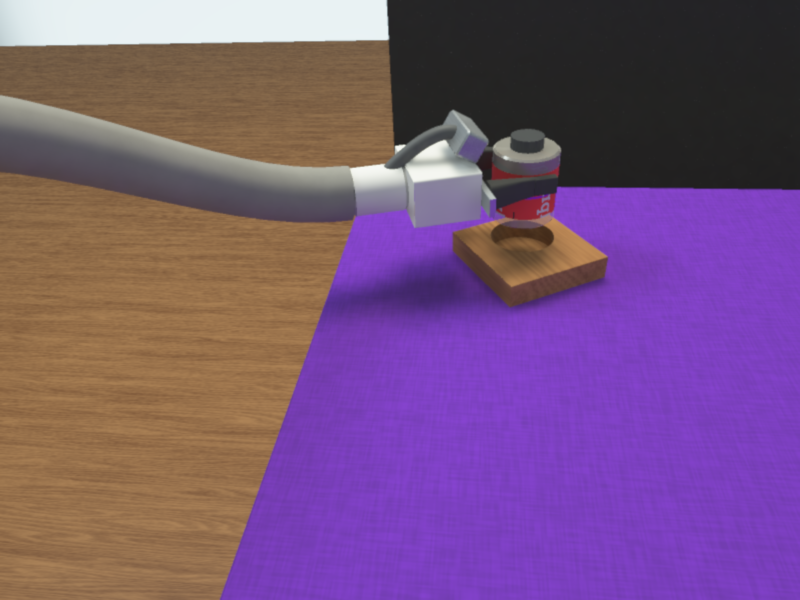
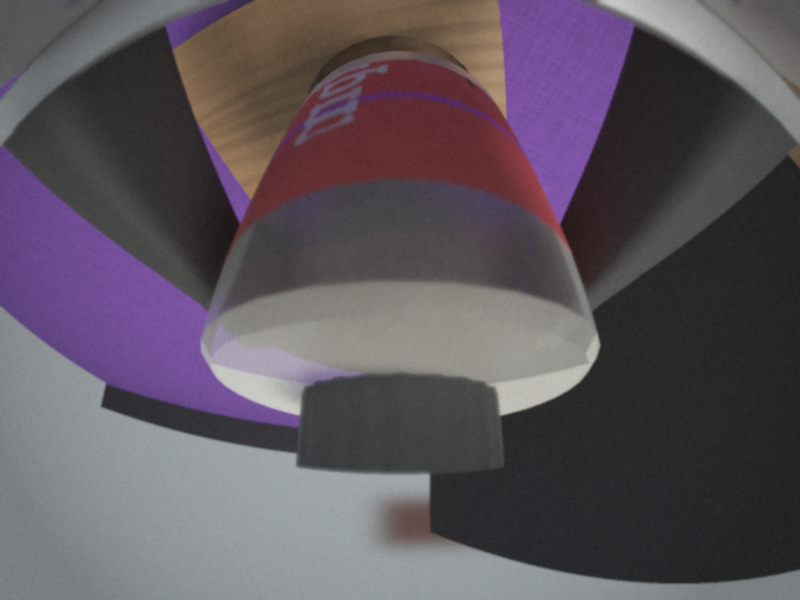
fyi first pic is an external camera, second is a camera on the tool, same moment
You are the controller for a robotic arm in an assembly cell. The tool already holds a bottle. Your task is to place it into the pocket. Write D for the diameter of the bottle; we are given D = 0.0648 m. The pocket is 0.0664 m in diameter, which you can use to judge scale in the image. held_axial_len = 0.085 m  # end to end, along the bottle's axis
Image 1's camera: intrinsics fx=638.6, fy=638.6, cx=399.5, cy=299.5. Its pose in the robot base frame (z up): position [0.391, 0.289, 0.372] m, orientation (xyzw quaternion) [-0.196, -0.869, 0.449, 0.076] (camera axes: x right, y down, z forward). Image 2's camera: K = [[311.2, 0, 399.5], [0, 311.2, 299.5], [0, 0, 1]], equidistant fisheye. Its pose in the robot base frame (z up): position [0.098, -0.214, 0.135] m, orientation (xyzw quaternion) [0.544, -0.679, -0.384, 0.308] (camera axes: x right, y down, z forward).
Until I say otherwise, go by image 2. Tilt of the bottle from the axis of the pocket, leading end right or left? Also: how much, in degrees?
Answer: 0°
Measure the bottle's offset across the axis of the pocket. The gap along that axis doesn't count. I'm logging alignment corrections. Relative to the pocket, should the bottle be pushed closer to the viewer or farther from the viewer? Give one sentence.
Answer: It should be pushed farther from the viewer.
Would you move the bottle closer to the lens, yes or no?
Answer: No
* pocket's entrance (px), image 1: (522, 235)
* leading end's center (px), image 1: (521, 214)
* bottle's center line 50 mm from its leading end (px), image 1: (525, 169)
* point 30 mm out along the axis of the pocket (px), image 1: (524, 210)
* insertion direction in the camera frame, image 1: [0.04, 0.81, 0.59]
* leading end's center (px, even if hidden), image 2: (399, 150)
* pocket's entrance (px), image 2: (393, 120)
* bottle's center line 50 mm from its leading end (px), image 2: (399, 284)
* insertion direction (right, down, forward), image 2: [0.00, -0.86, 0.51]
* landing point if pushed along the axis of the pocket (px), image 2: (399, 117)
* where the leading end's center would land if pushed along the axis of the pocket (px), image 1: (520, 234)
